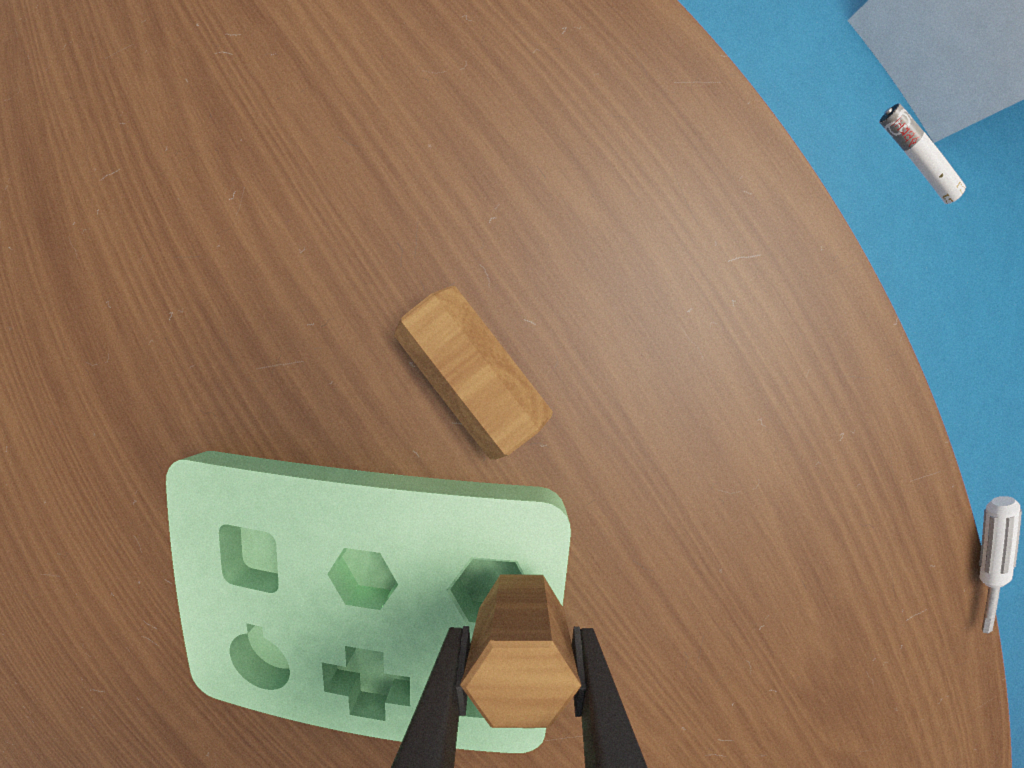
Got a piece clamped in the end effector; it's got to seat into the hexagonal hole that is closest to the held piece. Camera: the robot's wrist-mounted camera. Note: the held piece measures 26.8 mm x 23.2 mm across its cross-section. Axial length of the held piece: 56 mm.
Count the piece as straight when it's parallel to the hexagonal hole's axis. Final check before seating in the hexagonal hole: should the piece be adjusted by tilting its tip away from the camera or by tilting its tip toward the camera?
It should be adjusted by tilting its tip 8° toward the camera.
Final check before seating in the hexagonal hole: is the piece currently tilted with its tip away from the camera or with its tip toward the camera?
It is tilted with its tip 8° away from the camera.
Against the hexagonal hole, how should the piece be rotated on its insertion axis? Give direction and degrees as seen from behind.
Clockwise 4°
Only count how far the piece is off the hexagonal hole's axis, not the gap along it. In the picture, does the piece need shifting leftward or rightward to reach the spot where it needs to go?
It needs shifting leftward.
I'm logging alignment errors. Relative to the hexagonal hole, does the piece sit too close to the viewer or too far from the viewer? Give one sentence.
It sits too close to the viewer.
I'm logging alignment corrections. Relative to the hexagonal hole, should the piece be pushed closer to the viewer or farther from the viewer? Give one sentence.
It should be pushed farther from the viewer.
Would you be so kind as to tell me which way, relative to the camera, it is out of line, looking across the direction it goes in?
Toward the camera
